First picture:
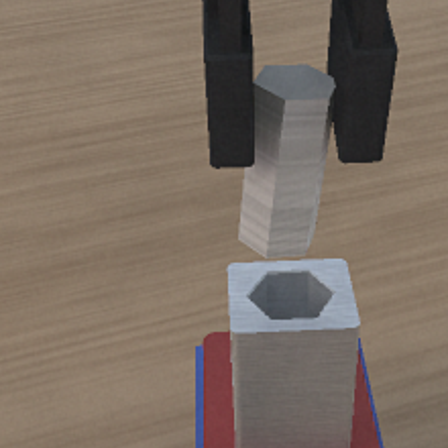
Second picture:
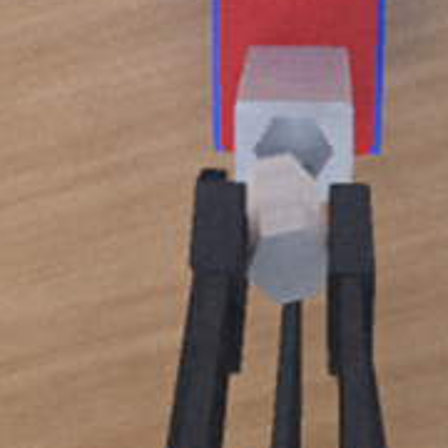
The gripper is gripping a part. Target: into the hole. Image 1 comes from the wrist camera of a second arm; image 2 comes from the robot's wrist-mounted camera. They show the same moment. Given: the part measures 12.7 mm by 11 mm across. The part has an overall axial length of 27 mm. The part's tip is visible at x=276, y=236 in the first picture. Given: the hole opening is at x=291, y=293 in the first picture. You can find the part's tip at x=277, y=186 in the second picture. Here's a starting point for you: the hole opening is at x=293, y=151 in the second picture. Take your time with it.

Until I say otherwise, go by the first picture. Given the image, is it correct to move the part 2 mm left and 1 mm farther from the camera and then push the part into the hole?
No. That move goes the wrong way. Swing the part's tail end 6° left, pivoting on its tip. Turn it 11° clockwise, as seen from its tail end. Move the part 2 mm right and 1 mm farther from the camera. Then push it straight in.
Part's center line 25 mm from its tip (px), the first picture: x=295, y=92
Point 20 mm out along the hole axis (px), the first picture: x=292, y=193
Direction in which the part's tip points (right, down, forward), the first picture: [-0.09, 0.77, 0.63]
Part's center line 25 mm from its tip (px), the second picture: x=288, y=261
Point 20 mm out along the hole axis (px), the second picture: x=291, y=201
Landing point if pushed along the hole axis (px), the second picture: x=279, y=156
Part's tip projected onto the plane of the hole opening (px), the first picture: x=276, y=297
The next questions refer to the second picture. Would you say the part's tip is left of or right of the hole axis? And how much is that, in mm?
Left, 2 mm
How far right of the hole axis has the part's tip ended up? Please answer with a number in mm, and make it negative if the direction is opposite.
-2
